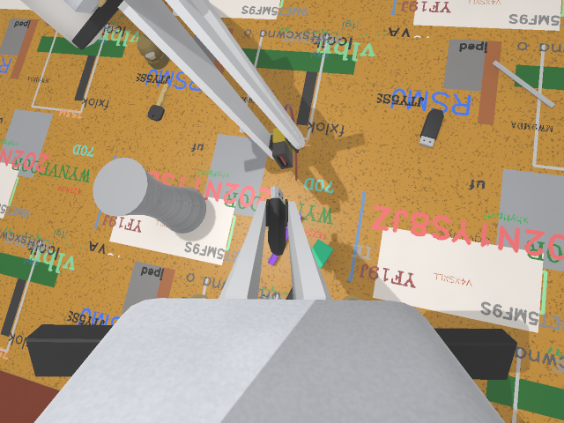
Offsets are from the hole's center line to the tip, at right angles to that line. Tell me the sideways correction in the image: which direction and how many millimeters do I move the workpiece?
Right, 3.3 mm

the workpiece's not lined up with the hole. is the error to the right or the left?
to the left

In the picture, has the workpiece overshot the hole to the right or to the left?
It has overshot to the left.
